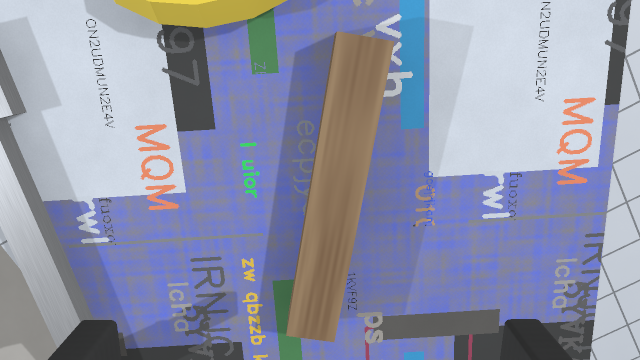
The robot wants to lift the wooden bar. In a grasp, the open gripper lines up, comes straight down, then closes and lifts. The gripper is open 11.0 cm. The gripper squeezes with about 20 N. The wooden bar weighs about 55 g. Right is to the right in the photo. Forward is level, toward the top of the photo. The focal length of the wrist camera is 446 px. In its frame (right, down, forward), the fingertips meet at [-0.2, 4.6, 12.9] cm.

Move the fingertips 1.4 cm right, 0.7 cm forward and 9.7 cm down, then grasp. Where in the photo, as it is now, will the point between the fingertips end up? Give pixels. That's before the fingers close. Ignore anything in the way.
[340, 208]

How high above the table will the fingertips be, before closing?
2.2 cm

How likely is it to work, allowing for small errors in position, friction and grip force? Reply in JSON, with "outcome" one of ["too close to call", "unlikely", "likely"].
{"outcome": "too close to call"}
